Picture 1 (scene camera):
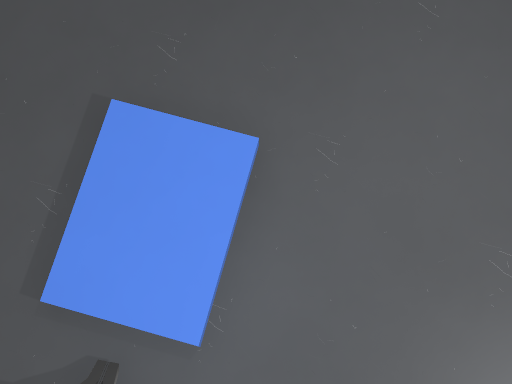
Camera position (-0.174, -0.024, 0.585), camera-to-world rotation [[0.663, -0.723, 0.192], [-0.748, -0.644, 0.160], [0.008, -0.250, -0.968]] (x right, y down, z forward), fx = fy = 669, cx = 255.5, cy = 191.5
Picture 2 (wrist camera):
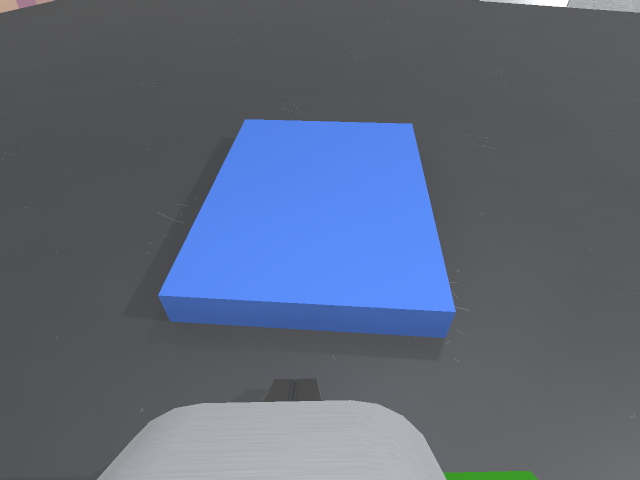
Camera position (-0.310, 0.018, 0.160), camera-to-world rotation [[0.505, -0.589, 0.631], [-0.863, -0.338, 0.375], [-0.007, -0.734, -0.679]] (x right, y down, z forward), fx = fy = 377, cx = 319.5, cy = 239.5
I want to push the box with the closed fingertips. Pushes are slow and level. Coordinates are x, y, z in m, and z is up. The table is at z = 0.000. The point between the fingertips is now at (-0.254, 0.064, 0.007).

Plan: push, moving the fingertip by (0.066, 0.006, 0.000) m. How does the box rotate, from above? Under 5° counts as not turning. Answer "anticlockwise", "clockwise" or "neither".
anticlockwise

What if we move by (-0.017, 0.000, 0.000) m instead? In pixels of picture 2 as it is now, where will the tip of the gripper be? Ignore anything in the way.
(271, 429)

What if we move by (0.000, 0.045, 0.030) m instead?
(198, 303)

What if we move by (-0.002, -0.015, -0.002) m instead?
(324, 418)

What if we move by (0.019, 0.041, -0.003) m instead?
(248, 322)

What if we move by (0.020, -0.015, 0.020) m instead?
(351, 345)

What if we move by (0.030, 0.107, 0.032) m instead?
(150, 212)
